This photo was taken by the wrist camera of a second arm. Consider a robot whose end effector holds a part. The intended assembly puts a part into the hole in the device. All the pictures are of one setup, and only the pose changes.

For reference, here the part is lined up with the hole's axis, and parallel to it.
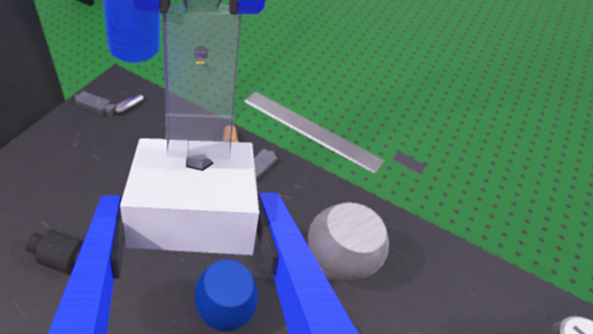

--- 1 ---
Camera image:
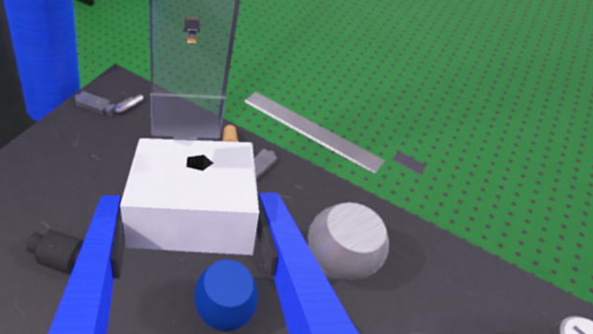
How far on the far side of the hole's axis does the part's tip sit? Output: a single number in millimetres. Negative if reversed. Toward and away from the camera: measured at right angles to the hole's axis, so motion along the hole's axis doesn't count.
-3
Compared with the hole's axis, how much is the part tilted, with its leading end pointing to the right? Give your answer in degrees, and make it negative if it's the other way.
-3
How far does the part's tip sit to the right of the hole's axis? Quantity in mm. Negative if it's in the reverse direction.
-4
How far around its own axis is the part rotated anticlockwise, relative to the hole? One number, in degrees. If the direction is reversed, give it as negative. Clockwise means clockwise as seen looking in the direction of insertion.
3
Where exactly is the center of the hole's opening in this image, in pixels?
(198, 162)

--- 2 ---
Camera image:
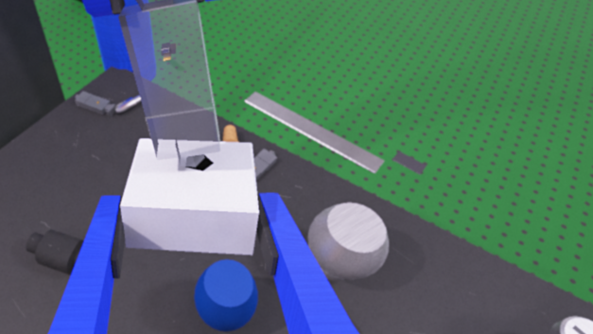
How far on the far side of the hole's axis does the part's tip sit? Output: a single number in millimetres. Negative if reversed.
-2
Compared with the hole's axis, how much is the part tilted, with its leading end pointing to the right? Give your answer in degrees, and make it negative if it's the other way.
10
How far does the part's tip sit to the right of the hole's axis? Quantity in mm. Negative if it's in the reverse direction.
-2
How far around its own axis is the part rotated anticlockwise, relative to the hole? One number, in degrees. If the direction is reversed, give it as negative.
3
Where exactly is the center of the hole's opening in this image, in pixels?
(198, 162)

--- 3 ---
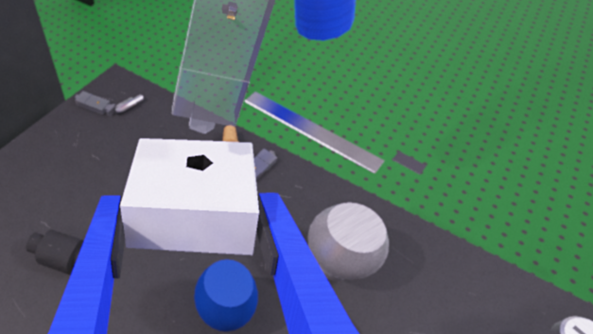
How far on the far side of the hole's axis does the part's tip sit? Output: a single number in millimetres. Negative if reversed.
4
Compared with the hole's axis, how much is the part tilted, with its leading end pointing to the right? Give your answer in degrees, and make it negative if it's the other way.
-11
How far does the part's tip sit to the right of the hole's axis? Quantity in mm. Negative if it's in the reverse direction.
0
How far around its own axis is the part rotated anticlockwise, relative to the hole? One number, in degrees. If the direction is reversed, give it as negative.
2
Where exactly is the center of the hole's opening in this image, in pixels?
(198, 162)

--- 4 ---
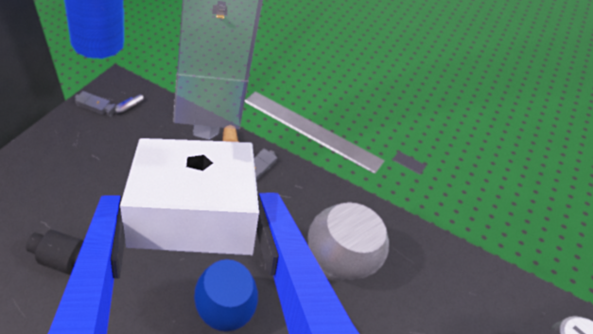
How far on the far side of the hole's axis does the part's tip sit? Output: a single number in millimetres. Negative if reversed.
0
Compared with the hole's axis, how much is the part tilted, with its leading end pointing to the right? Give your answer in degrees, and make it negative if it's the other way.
-5
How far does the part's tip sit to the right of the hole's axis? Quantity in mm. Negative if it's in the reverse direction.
2
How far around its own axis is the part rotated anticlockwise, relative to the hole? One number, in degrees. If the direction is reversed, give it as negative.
1
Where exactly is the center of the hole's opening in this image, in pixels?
(198, 162)

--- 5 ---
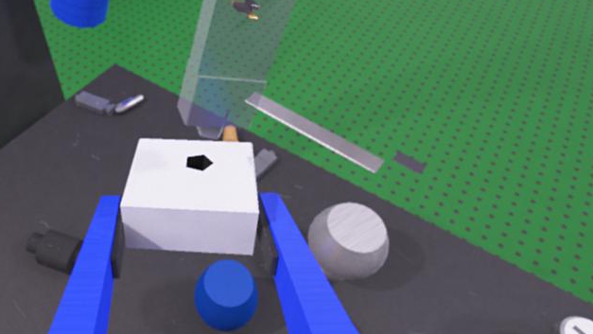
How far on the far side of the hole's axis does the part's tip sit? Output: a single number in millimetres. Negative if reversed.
-4
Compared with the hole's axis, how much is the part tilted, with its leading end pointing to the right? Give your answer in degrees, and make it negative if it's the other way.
-12
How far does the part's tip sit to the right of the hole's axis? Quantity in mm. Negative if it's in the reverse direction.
3
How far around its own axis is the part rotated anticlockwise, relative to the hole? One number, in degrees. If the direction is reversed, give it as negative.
18
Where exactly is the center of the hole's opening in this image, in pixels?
(198, 162)

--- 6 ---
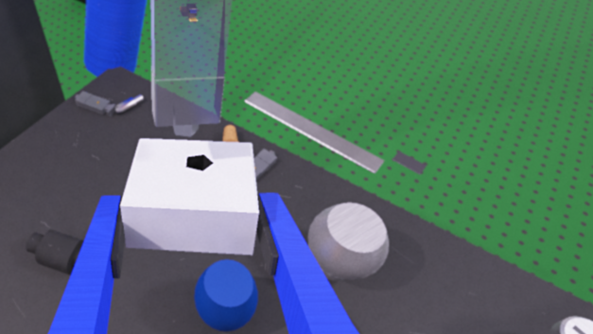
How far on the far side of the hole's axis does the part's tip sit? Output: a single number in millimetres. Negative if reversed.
2
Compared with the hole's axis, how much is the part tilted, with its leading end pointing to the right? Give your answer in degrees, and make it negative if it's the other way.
-2
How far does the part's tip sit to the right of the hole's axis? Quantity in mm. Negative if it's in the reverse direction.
-4
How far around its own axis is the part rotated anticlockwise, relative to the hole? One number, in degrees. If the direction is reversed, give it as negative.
13
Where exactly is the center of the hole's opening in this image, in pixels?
(198, 162)
